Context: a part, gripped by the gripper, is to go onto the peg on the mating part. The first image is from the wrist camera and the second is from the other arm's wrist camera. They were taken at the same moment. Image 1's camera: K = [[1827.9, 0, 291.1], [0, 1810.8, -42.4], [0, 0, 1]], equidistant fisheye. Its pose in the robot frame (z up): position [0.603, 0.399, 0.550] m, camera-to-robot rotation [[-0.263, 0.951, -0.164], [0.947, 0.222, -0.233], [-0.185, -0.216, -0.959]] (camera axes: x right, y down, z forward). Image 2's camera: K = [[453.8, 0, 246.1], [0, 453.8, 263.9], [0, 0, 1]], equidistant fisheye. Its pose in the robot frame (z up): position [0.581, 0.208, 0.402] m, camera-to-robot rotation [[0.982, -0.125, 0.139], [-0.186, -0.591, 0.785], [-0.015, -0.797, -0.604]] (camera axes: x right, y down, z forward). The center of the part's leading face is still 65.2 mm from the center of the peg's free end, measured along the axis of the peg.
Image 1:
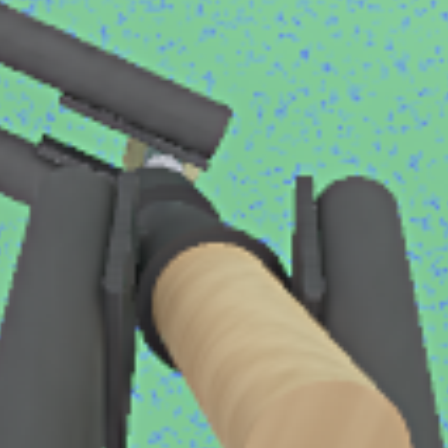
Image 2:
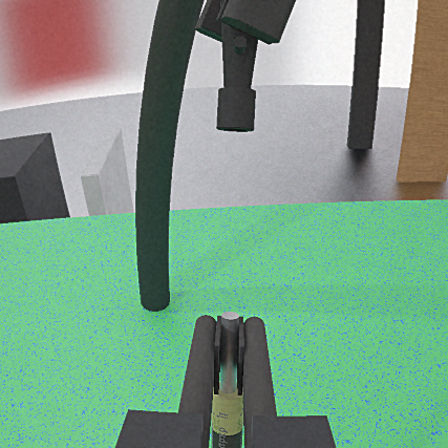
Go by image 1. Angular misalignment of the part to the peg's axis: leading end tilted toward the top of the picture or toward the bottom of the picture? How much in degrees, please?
4 deg up

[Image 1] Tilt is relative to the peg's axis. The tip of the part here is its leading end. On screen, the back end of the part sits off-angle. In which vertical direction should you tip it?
Up

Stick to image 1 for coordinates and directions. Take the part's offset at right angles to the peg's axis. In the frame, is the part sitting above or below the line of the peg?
Above
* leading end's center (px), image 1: (152, 217)
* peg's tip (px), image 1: (162, 177)
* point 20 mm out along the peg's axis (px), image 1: (162, 190)
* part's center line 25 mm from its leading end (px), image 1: (184, 262)
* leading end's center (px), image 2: (235, 129)
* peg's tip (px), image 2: (230, 315)
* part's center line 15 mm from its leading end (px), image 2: (237, 84)
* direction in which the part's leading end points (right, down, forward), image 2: [-0.05, 0.98, 0.18]
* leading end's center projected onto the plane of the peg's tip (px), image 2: (228, 317)
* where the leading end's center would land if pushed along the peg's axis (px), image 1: (154, 169)

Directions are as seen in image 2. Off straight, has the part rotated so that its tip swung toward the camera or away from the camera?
Toward the camera

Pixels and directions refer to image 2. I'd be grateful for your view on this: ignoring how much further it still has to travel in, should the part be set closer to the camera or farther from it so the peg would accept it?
farther

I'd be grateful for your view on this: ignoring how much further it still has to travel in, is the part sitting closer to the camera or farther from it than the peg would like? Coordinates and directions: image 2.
closer
